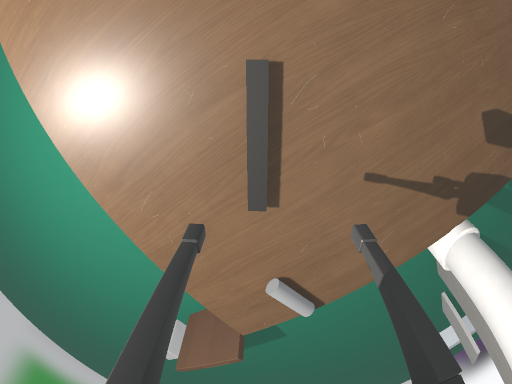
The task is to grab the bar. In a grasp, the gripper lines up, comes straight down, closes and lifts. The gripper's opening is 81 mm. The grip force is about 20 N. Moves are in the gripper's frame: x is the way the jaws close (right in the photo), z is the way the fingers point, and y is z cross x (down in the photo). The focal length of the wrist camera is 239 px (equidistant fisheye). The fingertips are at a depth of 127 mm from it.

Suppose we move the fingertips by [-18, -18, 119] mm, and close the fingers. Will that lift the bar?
No

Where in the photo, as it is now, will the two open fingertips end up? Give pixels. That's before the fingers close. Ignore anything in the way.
[212, 145] and [295, 145]

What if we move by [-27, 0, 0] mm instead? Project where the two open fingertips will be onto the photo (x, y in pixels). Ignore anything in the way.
[160, 228] and [305, 231]

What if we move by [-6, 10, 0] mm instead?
[197, 244] and [338, 245]
